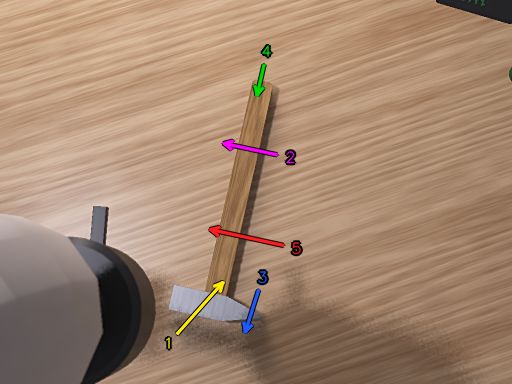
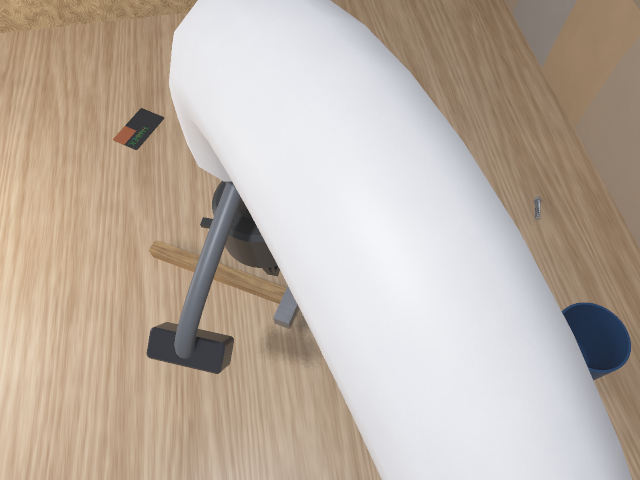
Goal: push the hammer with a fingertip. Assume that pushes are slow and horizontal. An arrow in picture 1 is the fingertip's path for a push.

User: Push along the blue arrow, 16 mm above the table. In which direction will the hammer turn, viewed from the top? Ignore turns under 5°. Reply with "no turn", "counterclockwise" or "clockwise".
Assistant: clockwise
